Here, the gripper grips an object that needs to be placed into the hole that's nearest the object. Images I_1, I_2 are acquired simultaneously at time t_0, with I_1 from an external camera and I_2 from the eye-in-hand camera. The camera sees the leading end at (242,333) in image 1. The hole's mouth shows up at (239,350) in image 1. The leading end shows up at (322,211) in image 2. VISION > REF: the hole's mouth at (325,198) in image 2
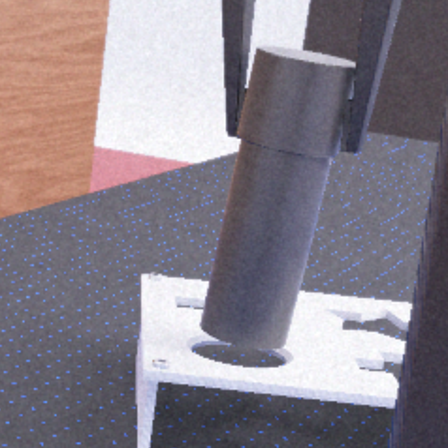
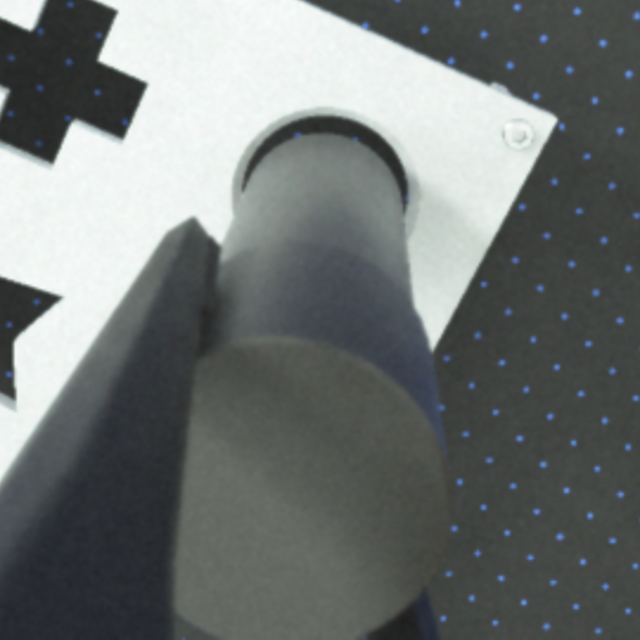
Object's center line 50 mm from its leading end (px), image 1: (276,191)
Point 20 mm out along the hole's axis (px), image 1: (247,294)
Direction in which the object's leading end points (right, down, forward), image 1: [-0.16, 0.93, 0.34]
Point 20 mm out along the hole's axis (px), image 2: (326,238)
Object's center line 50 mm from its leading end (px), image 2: (306,317)
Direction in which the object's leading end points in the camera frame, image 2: [0.08, -0.16, 0.98]
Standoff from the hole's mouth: 6.0 mm
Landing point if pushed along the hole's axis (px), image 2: (322,200)
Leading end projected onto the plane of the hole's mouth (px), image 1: (240,349)

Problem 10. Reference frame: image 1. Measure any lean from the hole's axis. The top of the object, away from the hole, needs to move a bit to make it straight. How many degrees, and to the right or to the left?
4° to the left

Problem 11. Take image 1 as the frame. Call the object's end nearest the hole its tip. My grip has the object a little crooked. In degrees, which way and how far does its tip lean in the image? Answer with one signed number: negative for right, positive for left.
4°

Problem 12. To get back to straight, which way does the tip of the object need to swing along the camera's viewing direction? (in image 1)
Toward the camera

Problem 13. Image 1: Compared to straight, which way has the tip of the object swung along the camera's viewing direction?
Away from the camera

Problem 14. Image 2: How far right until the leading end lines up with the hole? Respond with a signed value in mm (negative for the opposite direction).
+0.6
